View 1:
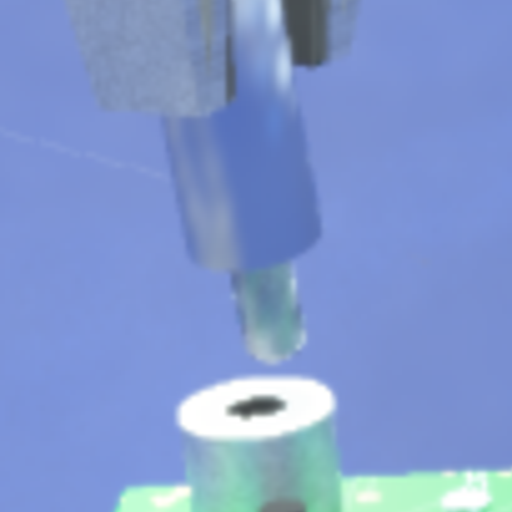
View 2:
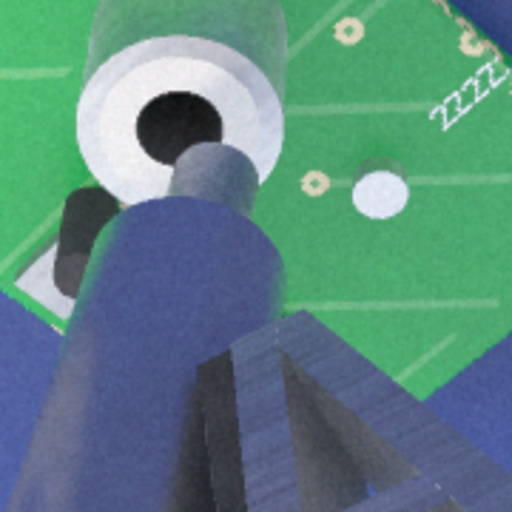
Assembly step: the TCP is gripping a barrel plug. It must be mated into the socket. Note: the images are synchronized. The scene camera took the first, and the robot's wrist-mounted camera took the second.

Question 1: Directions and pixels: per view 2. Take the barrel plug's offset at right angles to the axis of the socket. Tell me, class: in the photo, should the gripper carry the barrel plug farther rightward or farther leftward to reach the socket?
It should carry it farther leftward.

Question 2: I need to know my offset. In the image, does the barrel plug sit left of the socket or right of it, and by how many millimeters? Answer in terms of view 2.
Right of it, 3 mm

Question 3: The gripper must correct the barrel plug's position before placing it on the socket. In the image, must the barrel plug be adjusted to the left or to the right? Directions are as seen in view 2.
To the left

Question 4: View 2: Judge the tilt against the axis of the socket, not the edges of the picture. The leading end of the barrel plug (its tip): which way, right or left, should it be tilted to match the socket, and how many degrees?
Left, 6.8°

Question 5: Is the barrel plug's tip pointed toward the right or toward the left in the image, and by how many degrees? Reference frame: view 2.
Toward the right, 6.8°

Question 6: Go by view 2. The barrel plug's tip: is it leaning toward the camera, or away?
toward

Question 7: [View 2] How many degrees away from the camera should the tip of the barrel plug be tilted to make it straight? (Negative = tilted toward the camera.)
3.9°
